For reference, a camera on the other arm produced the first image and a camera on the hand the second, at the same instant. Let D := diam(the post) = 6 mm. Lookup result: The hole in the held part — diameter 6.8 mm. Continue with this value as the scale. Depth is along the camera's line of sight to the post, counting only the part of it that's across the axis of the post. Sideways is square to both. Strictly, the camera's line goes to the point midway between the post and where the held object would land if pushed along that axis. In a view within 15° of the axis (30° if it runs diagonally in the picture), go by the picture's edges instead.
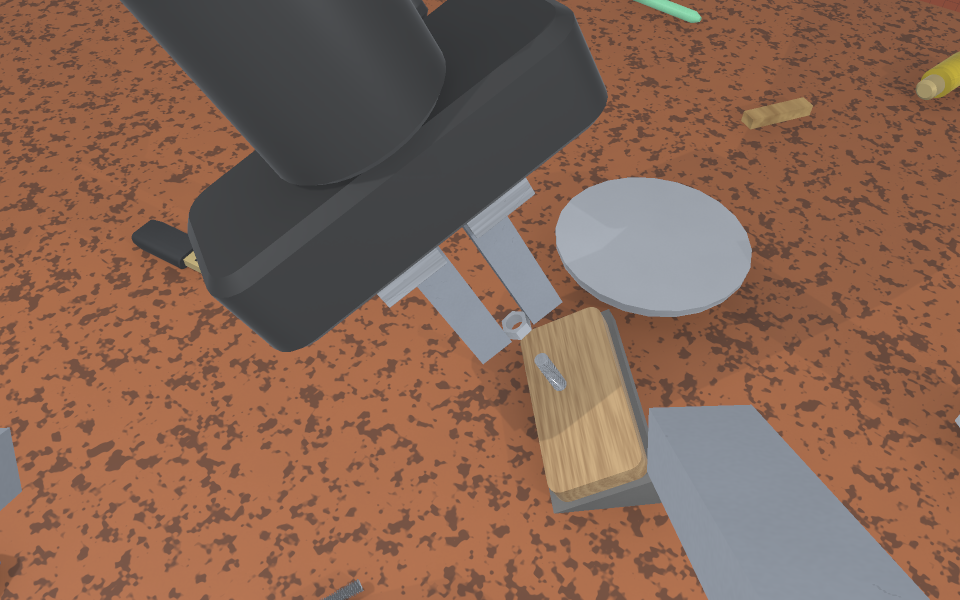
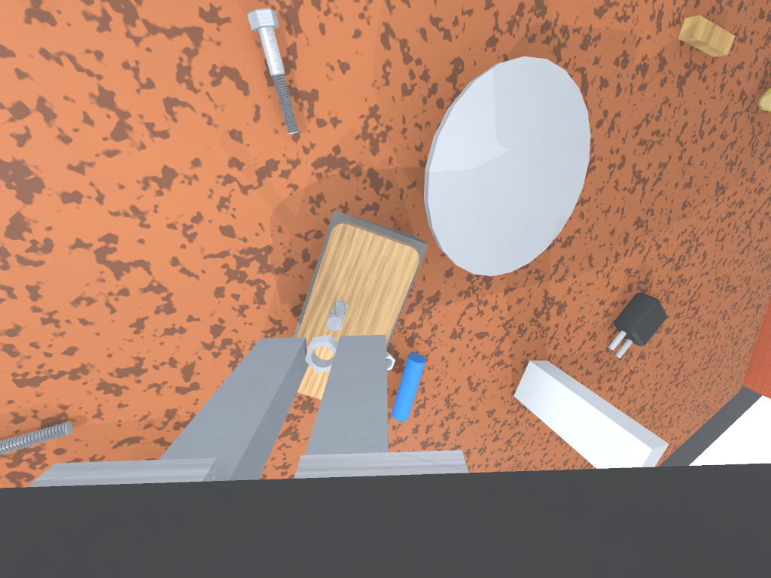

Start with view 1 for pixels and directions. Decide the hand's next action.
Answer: It's lined up and straight, so slide it straight on.
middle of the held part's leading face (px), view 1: (519, 329)
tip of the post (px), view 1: (540, 358)
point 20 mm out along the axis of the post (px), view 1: (520, 332)
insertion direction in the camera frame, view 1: [0.44, 0.57, 0.69]
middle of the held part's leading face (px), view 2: (325, 349)
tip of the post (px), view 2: (334, 324)
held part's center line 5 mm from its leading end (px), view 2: (322, 357)
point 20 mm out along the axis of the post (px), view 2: (325, 347)
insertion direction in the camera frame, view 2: [-0.01, -0.25, 0.97]
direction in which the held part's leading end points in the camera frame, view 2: [-0.01, -0.25, 0.97]
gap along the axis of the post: 21.8 mm
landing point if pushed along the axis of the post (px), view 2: (334, 324)
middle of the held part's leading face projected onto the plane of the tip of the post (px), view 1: (541, 358)
